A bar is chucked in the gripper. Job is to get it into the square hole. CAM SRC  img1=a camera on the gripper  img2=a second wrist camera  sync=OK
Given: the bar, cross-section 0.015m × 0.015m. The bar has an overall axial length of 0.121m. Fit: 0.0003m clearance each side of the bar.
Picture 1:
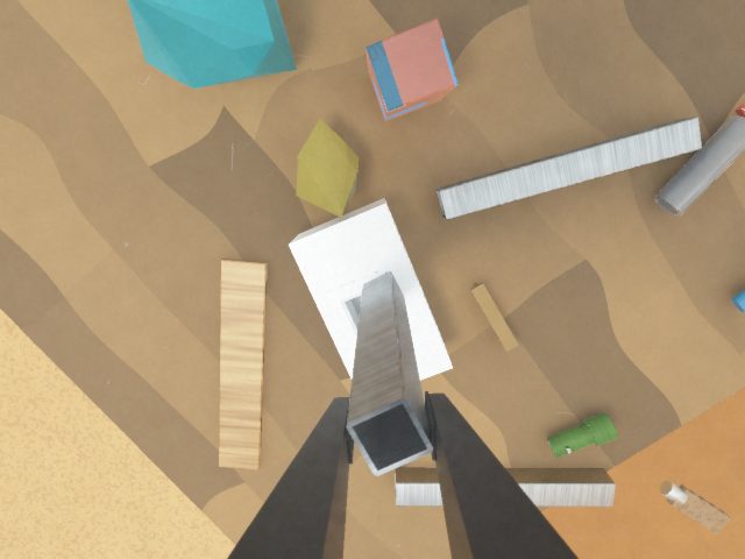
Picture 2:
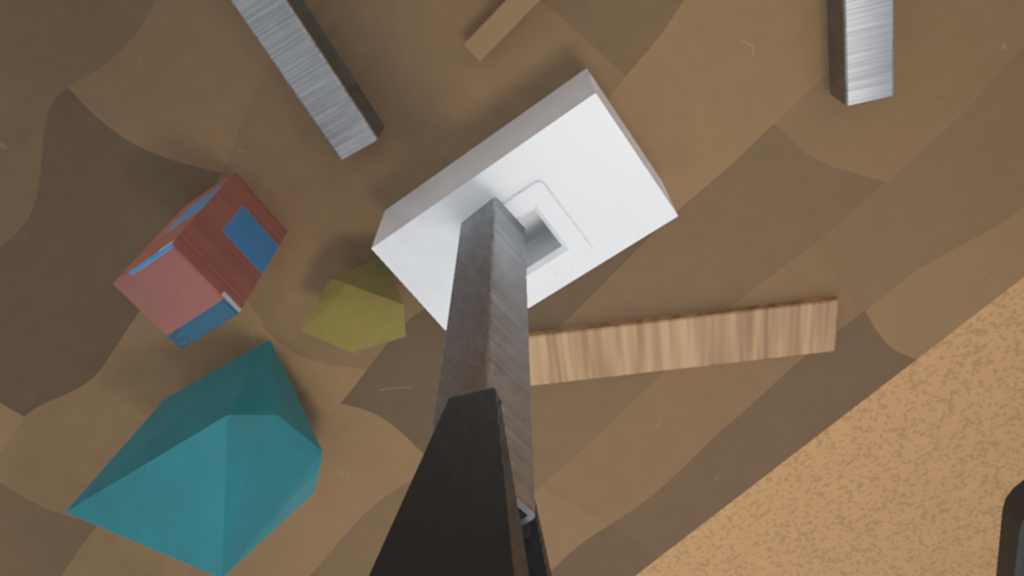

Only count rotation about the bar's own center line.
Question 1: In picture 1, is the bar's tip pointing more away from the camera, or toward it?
Away
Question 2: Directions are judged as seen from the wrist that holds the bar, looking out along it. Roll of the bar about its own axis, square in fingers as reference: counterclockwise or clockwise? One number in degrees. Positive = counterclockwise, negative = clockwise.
24.2
